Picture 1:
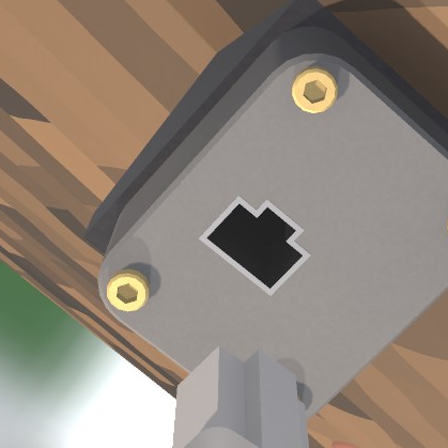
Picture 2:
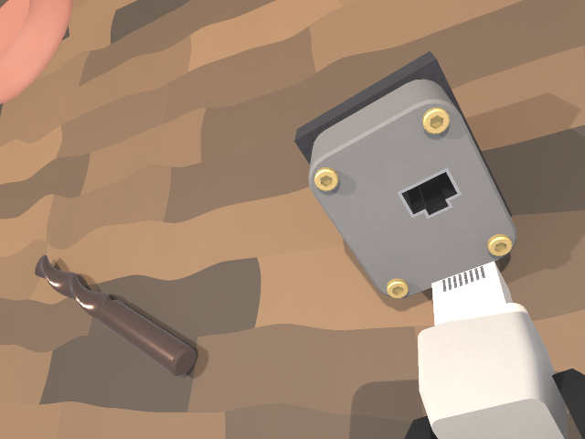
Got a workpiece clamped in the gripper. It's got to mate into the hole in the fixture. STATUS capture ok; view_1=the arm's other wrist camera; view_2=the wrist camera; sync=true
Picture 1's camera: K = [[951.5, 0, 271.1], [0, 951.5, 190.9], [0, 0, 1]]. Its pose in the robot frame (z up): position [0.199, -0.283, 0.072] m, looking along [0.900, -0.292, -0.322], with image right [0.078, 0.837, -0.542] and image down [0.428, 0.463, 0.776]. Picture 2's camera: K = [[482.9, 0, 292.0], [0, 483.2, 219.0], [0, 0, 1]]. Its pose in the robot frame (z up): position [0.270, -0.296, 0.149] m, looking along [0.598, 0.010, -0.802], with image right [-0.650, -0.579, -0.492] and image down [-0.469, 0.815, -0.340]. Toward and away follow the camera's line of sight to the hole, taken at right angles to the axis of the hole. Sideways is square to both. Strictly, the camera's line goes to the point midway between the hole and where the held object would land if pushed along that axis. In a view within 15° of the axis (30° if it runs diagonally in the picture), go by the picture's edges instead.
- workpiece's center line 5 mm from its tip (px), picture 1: [241, 426]
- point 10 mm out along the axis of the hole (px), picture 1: [254, 277]
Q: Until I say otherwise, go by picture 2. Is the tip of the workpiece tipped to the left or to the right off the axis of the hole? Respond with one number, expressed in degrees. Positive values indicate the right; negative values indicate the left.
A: 5.9
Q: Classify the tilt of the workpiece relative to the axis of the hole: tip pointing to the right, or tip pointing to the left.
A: right
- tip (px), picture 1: [241, 393]
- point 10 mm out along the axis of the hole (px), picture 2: [436, 212]
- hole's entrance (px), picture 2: [429, 193]
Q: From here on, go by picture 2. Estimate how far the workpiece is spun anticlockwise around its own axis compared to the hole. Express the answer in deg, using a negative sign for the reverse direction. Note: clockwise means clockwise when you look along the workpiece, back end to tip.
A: 0.3
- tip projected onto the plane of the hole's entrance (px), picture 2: [433, 190]
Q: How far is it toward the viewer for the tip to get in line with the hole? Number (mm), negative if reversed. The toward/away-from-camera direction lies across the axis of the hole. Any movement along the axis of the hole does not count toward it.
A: 0
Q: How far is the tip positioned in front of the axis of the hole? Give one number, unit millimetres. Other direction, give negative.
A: 0
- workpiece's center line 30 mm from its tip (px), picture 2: [495, 423]
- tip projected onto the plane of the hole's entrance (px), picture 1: [246, 241]
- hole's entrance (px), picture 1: [255, 246]
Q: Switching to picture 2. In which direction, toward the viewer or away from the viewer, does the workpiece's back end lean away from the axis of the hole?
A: toward
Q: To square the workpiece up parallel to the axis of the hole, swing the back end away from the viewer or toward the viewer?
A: away
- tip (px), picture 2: [469, 285]
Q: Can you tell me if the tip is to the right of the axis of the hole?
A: yes
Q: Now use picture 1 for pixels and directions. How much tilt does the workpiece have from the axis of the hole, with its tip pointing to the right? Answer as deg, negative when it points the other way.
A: -1.6
